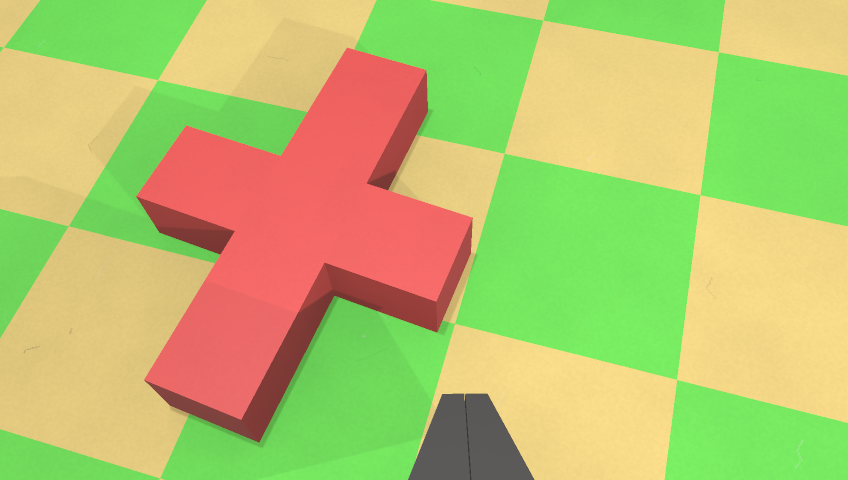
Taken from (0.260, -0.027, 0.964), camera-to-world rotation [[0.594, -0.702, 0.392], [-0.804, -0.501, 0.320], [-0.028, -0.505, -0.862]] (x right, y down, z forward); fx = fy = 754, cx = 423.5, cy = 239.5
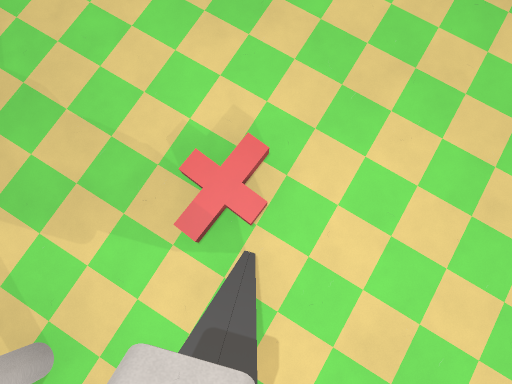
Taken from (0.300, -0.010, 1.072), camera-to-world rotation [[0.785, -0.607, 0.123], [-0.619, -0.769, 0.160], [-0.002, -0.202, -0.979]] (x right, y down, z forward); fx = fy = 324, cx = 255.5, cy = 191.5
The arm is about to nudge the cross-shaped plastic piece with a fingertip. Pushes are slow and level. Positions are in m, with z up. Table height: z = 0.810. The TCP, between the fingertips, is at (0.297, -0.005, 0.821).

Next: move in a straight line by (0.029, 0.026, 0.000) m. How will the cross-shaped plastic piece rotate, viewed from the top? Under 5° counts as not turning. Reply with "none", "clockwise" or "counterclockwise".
counterclockwise
